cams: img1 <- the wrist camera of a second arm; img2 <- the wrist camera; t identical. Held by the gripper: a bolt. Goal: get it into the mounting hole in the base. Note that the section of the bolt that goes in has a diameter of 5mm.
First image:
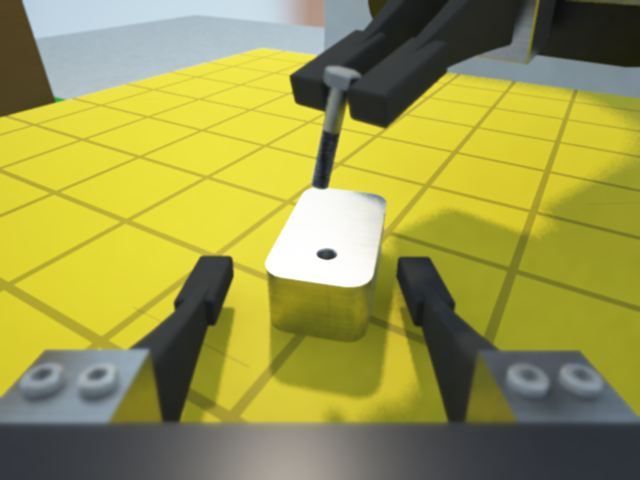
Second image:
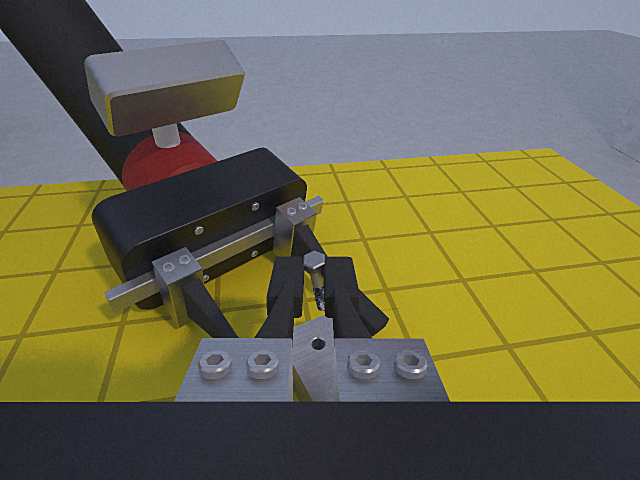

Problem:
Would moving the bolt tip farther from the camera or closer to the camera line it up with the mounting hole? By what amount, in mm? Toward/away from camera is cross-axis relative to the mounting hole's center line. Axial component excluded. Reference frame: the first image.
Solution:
0 mm

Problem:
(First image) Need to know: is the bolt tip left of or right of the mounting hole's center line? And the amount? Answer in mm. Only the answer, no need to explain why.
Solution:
Left, 2 mm

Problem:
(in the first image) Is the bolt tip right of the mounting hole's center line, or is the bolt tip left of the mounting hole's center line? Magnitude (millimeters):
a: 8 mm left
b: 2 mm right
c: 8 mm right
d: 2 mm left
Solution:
d

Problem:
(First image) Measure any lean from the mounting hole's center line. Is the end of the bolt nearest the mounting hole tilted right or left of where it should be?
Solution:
left

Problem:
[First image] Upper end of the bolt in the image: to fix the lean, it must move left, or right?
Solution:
left
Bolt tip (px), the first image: (319, 186)
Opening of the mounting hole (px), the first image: (326, 253)
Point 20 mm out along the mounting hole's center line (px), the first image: (328, 194)
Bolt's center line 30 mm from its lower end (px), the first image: (344, 72)
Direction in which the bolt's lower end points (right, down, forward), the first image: [-0.19, 0.83, 0.53]
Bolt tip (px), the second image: (322, 306)
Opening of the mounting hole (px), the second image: (318, 343)
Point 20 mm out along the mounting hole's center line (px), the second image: (318, 313)
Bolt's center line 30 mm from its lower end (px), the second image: (313, 259)
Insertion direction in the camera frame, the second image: [-0.01, 0.79, 0.62]
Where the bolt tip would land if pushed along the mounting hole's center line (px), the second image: (321, 340)
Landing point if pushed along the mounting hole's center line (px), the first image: (319, 254)

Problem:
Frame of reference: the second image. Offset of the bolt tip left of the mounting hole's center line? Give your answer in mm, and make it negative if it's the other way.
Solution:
-2

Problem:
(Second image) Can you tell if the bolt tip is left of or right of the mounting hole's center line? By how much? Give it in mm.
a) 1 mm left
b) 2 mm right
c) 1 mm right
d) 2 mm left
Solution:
b
